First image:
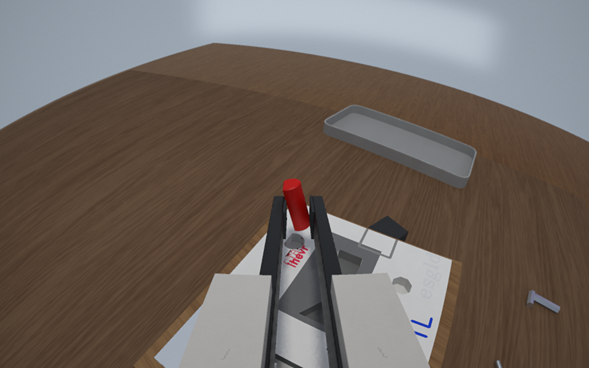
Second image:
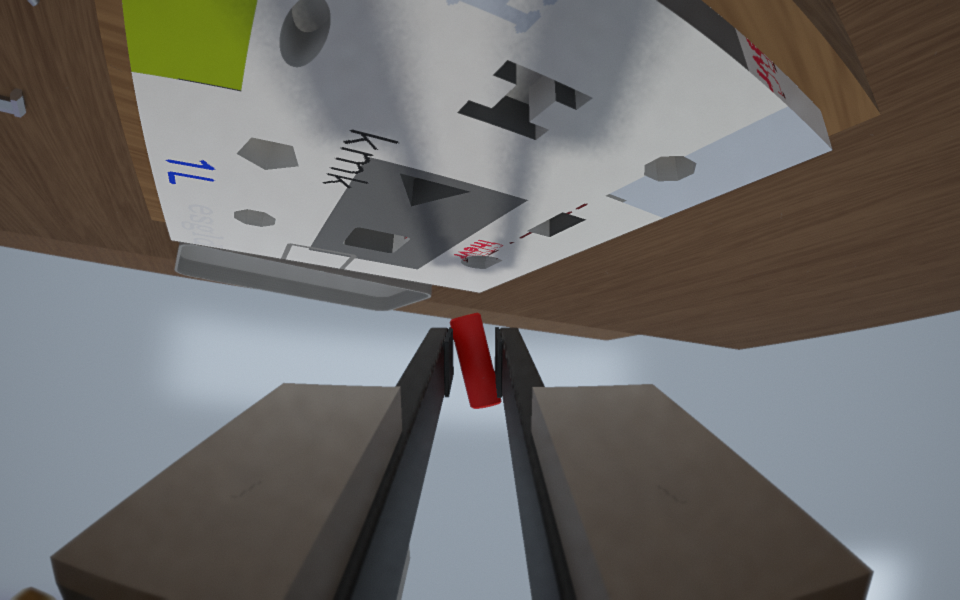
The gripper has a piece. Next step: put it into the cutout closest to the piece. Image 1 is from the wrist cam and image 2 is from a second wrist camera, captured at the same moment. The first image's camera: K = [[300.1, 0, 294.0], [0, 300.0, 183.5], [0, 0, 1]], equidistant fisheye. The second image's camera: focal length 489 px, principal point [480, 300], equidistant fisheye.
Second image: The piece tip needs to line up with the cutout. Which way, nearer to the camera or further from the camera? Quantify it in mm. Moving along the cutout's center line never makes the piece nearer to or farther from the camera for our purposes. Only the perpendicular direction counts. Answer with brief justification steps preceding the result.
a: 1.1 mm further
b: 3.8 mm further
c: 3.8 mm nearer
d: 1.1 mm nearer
The second image: leading end at [468, 315], cutout at [482, 262]
The first image: leading end at [301, 225], cutout at [293, 241]
Let g be the gap along the axis, d the offset away from the second image's camera, and s the offset to the right in the second image
s ≈ -3.5 mm
In the second image it looks 15.4 mm out along the axis: 0.95 g + 0.31 d = 15.4
In the first image it looks 8.9 mm out along the axis: 0.67 g + 0.74 d - 0.01 s = 8.9
Solving: g = 17.5 mm, d = -3.8 mm
=> b
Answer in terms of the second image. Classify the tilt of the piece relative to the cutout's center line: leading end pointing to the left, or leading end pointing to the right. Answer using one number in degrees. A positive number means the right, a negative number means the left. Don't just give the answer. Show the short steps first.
Leading end at [468, 315]
20 mm back along its center line: [484, 382]
If it were straight, that would be at [465, 384]
The difference has a component of 19.2 px to the right
At about 3.5 px/mm, that's 19.2 / 3.5 = 5.5 mm
Its tail end leans asin(5.5 / 20) = 16° that way, so its leading end points to the left
=> -16
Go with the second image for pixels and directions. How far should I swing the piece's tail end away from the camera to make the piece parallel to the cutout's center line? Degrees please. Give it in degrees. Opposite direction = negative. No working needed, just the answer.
-9
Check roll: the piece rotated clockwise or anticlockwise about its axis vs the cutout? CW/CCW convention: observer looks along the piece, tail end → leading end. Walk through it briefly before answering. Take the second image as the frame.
Across its leading end, its midline runs from [455, 318] to [481, 312]
Matched to the cutout, that would run from [456, 317] to [479, 312]
So it's rolled about 29° anticlockwise
=> Anticlockwise
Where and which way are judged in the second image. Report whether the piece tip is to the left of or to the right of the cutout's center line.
Left
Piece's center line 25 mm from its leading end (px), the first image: [289, 186]
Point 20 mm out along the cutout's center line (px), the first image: [294, 216]
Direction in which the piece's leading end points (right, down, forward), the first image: [0.24, 0.86, 0.45]
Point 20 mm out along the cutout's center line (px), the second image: [479, 327]
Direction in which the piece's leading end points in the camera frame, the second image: [-0.24, -0.97, 0.07]
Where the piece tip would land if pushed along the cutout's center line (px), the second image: [470, 258]
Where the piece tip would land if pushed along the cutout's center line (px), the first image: [299, 246]
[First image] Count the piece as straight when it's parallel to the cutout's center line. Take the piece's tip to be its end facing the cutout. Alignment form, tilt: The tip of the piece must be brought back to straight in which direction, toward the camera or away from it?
The tip must be brought back 9° away from the camera.
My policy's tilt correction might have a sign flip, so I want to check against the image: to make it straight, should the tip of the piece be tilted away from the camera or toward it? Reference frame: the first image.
The tip should be tilted away from the camera.
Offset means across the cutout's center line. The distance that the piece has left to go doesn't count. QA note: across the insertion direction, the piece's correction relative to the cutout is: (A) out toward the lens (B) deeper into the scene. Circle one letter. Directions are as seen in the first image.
B
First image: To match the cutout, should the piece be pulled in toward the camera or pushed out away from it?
Pushed out
